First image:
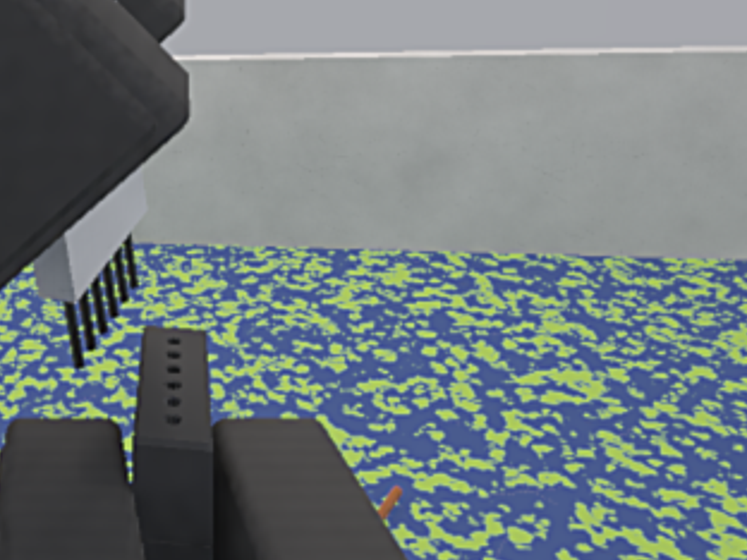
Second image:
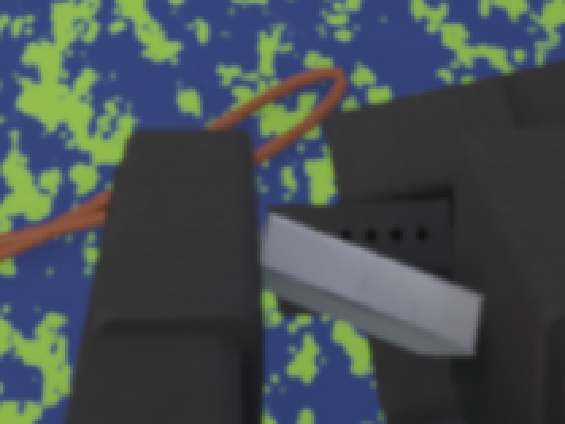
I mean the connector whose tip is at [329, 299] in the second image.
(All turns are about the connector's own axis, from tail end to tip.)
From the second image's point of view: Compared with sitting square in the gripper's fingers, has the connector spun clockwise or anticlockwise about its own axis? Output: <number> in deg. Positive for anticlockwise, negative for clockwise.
-19
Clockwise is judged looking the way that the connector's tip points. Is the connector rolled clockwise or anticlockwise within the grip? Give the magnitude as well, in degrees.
19° clockwise
